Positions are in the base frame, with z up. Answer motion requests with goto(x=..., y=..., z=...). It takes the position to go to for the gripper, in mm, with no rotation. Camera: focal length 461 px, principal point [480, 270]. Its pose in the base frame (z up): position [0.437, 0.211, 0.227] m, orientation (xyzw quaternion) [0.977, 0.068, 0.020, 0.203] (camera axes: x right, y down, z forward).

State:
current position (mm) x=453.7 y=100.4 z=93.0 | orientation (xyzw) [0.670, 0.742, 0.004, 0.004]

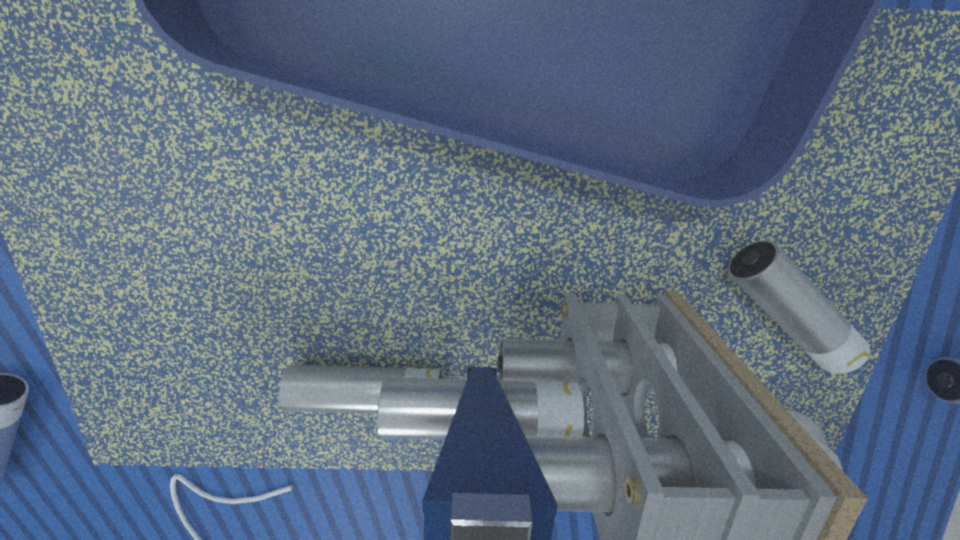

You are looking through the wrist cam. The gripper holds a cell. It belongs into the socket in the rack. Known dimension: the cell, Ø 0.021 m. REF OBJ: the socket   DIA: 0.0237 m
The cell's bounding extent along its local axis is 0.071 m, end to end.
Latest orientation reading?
[0.670, 0.742, 0.004, 0.004]
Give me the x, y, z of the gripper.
x=453.7 y=100.4 z=93.0
